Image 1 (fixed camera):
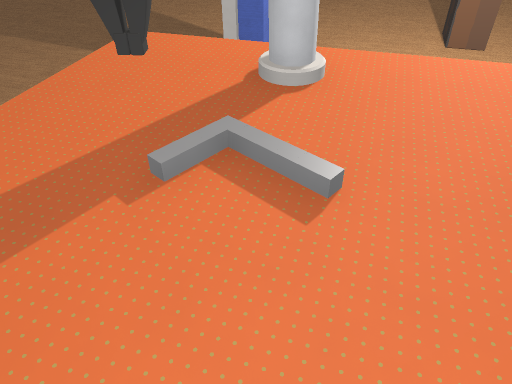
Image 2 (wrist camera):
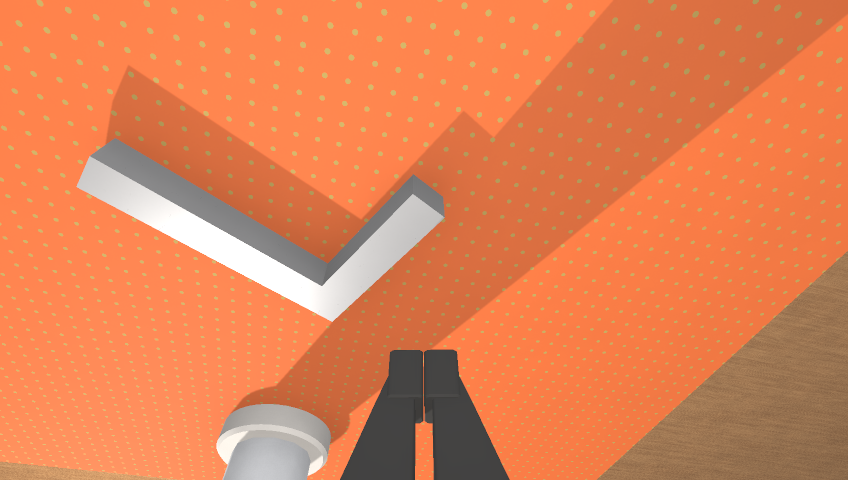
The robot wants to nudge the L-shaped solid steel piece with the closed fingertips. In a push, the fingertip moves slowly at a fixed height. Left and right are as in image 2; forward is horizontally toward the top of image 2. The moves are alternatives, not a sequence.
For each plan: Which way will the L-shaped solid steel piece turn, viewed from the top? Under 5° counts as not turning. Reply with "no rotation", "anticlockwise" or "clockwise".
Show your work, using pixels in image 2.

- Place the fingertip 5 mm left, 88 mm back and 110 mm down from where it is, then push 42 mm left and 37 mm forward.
Center of mass: (287, 241)
Path: (414, 304) to (340, 259)
Looking along the push, its line passes 4 mm right of the center of mass.
That leaves almost no lever to turn it.
Answer: no rotation

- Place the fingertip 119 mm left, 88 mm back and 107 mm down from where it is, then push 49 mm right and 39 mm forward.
Center of mass: (287, 241)
Path: (229, 308) to (297, 259)
Looking along the push, its line passes 13 mm right of the center of mass.
Pushing on the right turns it counterclockwise.
Answer: anticlockwise

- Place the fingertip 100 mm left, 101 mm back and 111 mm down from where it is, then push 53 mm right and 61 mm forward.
Center of mass: (287, 241)
Path: (267, 318) to (338, 243)
Looking along the push, its line passes 23 mm right of the center of mass.
Pushing on the right turns it counterclockwise.
Answer: anticlockwise

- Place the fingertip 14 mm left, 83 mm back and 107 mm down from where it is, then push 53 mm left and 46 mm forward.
Center of mass: (287, 241)
Path: (398, 301) to (297, 241)
Looking along the push, its line passes 2 mm right of the center of mass.
That leaves almost no lever to turn it.
Answer: no rotation

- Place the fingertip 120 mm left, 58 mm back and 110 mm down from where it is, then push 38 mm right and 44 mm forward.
Center of mass: (287, 241)
Path: (216, 268) to (265, 202)
Looking along the push, its line passes 20 mm left of the center of mass.
Pushing on the left turns it clockwise.
Answer: clockwise

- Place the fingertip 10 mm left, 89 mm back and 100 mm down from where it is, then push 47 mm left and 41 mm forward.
Center of mass: (287, 241)
Path: (406, 316) to (319, 266)
The line of the push goes through the center of mass.
That leaves almost no lever to turn it.
Answer: no rotation
